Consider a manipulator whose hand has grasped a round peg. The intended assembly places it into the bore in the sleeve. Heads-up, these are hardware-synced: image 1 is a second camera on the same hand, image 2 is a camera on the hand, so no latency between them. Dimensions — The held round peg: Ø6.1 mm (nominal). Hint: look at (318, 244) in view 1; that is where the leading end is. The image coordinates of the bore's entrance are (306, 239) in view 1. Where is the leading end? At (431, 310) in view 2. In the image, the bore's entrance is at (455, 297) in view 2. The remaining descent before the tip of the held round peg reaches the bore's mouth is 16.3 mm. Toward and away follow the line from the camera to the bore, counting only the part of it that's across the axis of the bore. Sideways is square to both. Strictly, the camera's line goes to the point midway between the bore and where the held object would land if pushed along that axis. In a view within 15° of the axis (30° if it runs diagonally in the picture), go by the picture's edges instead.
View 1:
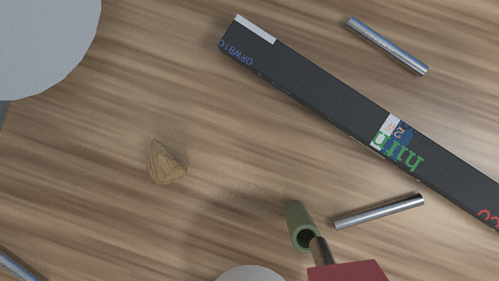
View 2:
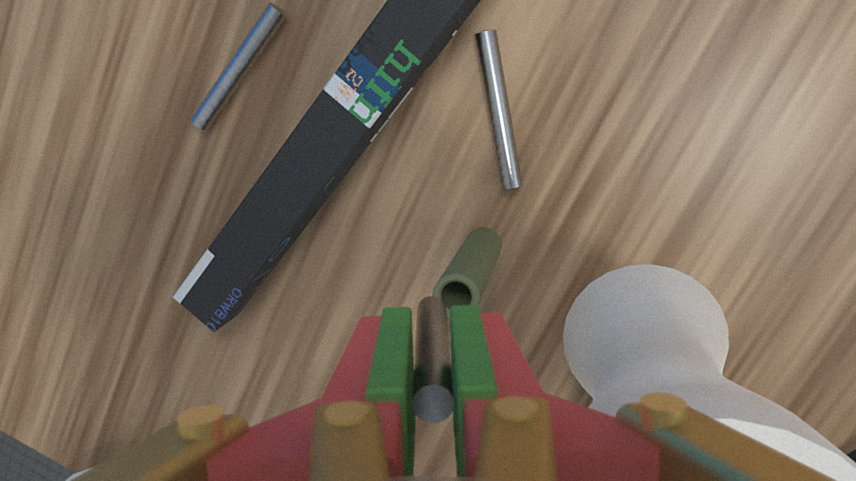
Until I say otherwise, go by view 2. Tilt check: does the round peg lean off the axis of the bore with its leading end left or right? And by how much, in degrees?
Left, 10 deg
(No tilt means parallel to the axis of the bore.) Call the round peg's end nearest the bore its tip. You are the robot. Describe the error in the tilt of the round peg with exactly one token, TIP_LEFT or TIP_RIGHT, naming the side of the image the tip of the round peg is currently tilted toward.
TIP_LEFT
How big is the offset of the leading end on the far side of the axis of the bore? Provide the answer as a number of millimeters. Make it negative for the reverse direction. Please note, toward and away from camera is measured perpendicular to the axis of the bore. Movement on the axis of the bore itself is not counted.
-1
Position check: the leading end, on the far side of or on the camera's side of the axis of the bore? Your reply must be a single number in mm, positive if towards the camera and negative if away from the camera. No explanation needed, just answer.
1
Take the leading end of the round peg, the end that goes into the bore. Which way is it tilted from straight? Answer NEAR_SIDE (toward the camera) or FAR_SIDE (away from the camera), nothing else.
FAR_SIDE
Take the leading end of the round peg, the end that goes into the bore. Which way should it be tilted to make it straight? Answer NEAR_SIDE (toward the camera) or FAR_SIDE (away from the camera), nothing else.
NEAR_SIDE
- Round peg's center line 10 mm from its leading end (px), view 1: (324, 260)
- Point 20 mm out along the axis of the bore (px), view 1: (313, 256)
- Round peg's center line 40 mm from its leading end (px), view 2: (433, 392)
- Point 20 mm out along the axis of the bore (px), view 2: (439, 327)
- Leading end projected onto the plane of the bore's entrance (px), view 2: (445, 287)
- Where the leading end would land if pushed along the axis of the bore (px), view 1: (311, 232)
